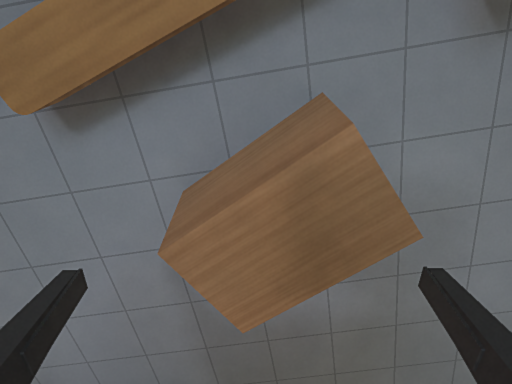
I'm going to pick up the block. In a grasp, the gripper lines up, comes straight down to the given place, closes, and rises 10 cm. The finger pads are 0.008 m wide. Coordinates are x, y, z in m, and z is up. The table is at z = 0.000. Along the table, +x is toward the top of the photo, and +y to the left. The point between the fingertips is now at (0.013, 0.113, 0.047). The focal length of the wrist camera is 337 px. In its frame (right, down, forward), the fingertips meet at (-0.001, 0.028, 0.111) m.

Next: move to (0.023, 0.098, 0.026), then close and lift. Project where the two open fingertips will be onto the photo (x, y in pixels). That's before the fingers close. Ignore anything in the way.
(146, 219) and (443, 217)

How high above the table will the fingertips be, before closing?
0.026 m

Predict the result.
It's held firmly, and lifts cleanly.
